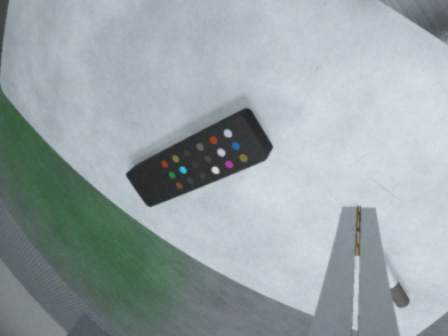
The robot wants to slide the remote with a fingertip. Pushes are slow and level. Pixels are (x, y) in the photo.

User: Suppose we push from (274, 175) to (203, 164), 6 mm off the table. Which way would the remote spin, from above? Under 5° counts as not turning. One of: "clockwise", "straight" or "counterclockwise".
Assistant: counterclockwise
